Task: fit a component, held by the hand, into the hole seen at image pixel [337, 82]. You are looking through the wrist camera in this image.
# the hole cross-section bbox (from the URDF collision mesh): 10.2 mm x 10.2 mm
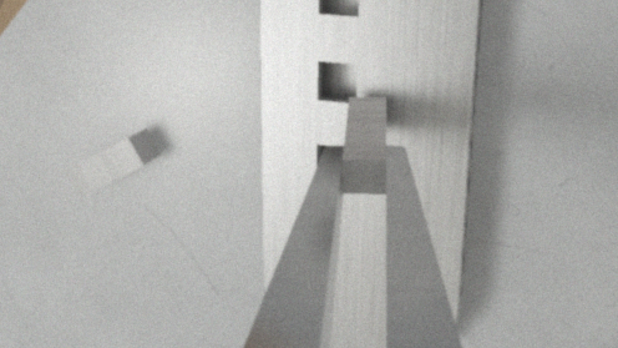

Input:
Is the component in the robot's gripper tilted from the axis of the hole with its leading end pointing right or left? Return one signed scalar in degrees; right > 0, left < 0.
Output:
-12

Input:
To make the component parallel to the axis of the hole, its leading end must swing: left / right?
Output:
right

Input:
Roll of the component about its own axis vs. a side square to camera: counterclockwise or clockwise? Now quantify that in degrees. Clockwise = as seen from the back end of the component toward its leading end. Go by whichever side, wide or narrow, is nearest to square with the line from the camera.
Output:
counterclockwise, 3°

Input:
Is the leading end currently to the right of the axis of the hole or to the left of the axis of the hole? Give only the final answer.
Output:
right

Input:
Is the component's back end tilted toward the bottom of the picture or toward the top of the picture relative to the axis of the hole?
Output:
down

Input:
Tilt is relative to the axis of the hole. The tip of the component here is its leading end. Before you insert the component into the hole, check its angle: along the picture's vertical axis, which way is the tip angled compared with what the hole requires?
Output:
Up

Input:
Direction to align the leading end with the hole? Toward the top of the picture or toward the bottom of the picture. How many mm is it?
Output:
up, 6.7 mm

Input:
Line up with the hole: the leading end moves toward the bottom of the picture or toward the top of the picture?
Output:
up

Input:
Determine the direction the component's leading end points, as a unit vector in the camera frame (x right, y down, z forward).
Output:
[-0.01, -0.46, 0.89]

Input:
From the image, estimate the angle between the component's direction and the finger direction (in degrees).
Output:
0°

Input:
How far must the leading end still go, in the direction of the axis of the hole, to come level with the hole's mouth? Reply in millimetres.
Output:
2.2 mm

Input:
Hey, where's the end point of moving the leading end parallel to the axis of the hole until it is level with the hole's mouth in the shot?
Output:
[369, 110]

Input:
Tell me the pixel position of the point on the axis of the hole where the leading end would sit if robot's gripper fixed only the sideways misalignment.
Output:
[334, 84]
